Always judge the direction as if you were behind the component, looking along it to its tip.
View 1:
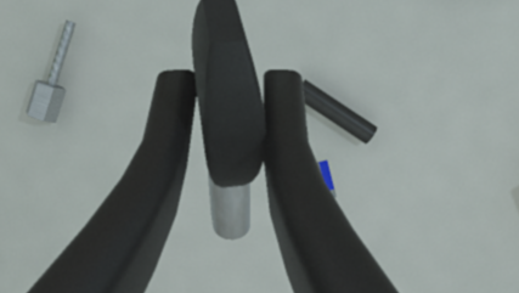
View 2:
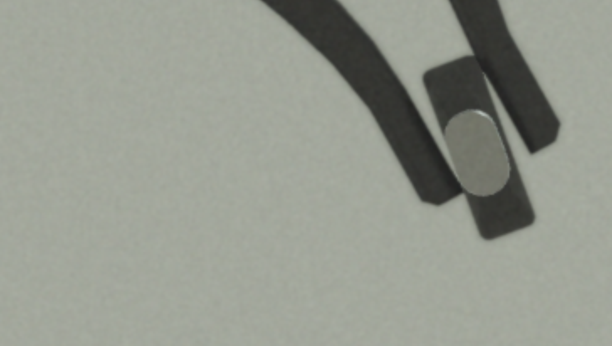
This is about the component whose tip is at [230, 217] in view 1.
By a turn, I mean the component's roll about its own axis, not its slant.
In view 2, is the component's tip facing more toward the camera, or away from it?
toward
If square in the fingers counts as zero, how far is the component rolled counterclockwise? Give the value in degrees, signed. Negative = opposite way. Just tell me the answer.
9
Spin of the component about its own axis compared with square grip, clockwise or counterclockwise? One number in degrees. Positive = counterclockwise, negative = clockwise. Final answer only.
9
